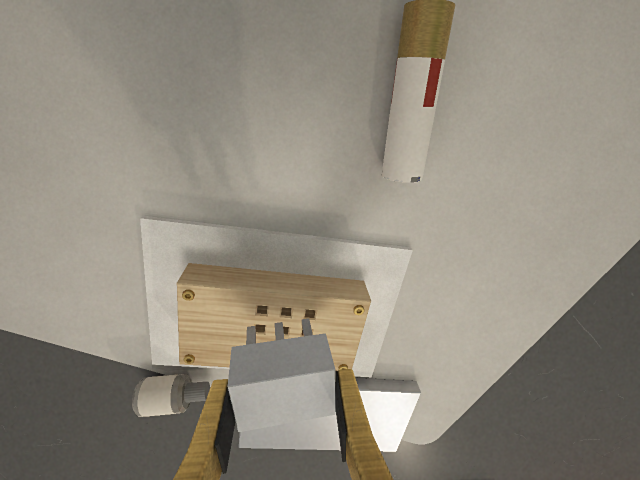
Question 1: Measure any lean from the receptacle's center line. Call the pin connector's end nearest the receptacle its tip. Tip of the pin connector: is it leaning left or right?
Left.

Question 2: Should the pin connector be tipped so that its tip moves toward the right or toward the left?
Its tip should move toward the right.

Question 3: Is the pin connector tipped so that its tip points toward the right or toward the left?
Its tip points toward the left.

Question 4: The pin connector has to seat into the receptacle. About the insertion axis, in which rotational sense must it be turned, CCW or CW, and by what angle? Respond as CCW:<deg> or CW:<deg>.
CW:11

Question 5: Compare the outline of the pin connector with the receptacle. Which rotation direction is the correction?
Clockwise

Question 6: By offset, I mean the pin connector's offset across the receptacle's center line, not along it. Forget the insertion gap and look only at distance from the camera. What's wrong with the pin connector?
Too close to the camera.

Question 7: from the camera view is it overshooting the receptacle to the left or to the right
to the left
